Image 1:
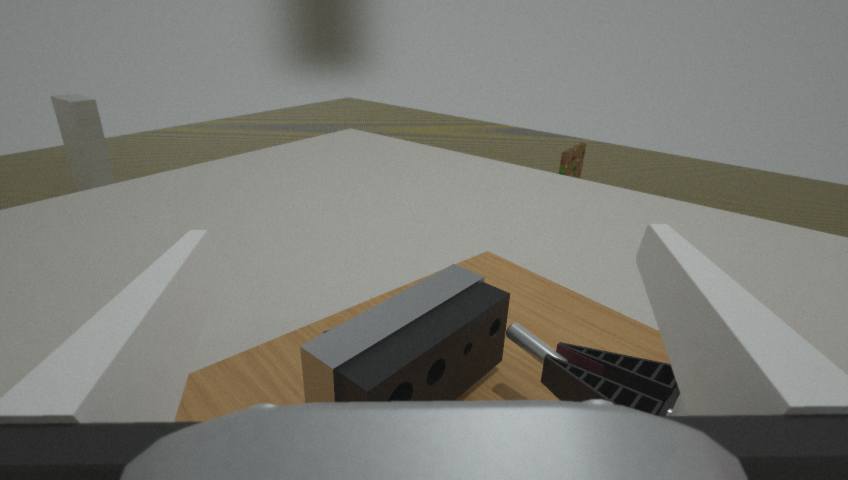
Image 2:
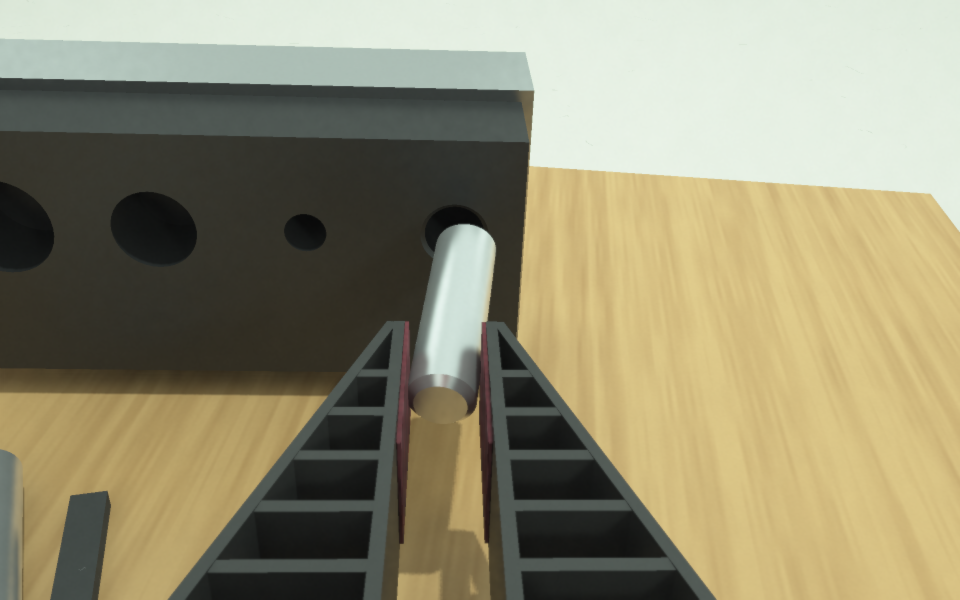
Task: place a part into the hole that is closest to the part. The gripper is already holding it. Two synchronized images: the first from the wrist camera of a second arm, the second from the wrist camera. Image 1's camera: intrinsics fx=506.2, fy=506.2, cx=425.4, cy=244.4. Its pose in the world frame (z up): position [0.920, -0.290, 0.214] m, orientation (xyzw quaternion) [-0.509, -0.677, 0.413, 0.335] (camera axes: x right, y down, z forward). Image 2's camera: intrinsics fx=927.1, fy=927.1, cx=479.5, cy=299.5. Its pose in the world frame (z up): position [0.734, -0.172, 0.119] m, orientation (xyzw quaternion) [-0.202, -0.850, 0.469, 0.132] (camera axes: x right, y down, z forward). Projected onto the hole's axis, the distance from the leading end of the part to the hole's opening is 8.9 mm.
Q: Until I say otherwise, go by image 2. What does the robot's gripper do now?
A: Tilt the part's rear end 7° right and 9° towards the camera, pivoting on its tip. Move the part 2 mm left and 3 mm away from the camera. Then slide it straight in.

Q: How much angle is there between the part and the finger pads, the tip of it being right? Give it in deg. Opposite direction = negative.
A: 6
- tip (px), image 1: [510, 328]
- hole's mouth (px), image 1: [495, 328]
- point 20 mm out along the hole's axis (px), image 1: [524, 342]
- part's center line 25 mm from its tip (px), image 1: [544, 354]
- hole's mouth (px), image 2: [454, 235]
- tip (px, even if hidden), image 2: [466, 244]
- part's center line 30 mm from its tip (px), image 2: [447, 363]
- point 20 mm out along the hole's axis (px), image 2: [455, 291]
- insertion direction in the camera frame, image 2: [-0.03, -0.53, 0.85]
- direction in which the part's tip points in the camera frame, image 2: [0.09, -0.65, 0.75]
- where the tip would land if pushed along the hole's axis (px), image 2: [465, 221]
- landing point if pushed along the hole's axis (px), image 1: [497, 322]

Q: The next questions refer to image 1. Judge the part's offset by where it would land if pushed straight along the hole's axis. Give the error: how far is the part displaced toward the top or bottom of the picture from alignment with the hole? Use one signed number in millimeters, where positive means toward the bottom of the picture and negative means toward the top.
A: -4 mm

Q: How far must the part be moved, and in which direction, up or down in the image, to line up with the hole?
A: 4 mm down
